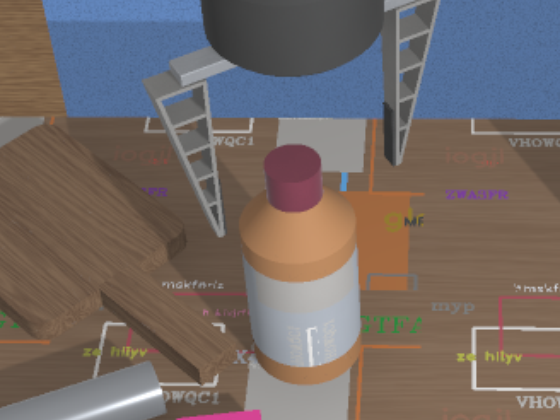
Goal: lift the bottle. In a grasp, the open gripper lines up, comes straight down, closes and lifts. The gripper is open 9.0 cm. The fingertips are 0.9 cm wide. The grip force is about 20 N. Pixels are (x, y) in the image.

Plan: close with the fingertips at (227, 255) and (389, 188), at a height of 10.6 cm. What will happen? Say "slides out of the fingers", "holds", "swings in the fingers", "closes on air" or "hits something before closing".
slides out of the fingers
